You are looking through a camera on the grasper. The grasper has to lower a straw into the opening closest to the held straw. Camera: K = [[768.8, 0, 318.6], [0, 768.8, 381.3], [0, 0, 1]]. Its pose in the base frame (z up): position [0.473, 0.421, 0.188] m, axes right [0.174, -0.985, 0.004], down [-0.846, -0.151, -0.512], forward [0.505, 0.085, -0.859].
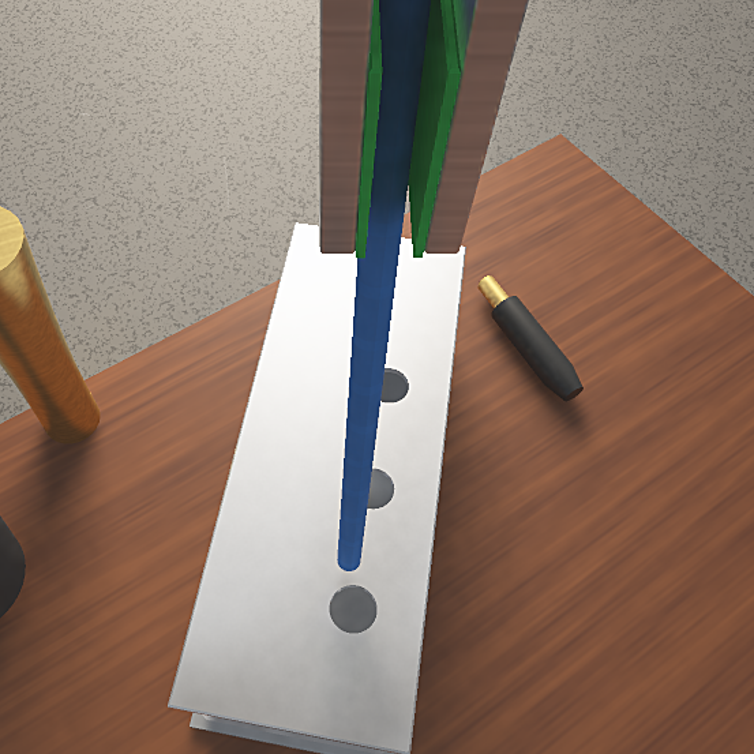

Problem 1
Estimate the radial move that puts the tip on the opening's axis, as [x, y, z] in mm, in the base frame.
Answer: [-6.8, -2.3, 0.0]
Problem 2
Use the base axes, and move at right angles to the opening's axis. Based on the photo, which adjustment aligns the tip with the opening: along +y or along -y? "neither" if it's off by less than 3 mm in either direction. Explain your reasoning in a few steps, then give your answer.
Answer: Move right ≈ 2.2 mm, along [0.02, -1.00, 0.00]
Move to the far side ≈ -6.9 mm, along [1.00, 0.02, 0.00]
y: 2.2 × -1.0 + -6.9 × 0.02 = -2.3 mm
Answer: neither
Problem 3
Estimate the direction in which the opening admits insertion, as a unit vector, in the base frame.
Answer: [0.00, 0.00, -1.00]
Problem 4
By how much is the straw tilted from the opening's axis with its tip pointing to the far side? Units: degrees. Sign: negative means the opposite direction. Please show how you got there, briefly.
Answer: If it were straight, the straw would be seen about 18° from end-on
It's seen about 24° from end-on
Its top leans 24 - 18 = 6° to the far side, so its tip points to the near side
Answer: -6
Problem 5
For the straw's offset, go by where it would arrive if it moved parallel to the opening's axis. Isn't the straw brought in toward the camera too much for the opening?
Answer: No
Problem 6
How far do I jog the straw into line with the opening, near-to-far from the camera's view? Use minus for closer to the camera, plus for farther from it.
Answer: -6.9 mm
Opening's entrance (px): (353, 608)
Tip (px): (348, 560)
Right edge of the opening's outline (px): (377, 612)
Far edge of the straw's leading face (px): (350, 549)
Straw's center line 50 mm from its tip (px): (362, 415)
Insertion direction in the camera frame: [0.00, 0.51, 0.86]
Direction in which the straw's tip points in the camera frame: [-0.01, 0.60, 0.80]
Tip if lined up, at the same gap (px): (355, 596)
